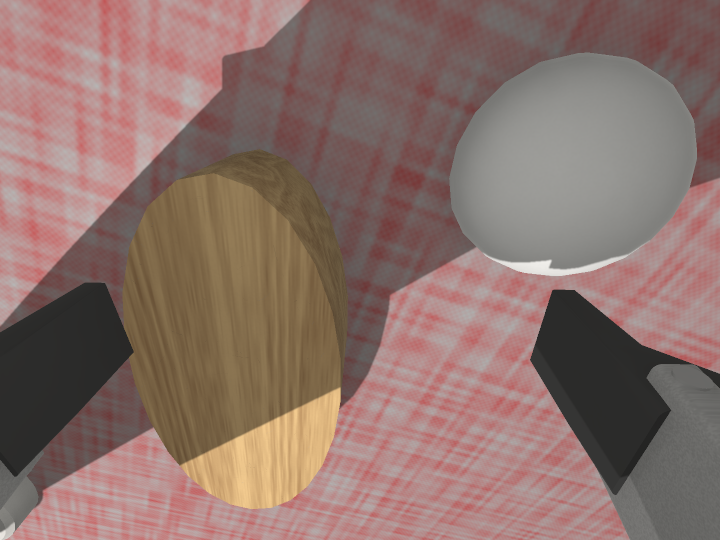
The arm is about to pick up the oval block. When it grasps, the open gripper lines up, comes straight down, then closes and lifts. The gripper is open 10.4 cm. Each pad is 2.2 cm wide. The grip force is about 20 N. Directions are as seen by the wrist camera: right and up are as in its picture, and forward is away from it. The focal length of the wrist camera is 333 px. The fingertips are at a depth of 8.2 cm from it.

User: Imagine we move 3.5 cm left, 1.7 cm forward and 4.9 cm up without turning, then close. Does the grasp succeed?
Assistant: No.

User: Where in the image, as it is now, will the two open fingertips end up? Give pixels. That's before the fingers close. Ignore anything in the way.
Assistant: (46, 151) and (390, 152)

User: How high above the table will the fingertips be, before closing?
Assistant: 1.9 cm

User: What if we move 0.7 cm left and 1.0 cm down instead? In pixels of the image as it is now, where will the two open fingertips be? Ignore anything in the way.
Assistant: (92, 359) and (511, 368)

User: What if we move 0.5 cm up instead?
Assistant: (120, 299) and (540, 306)
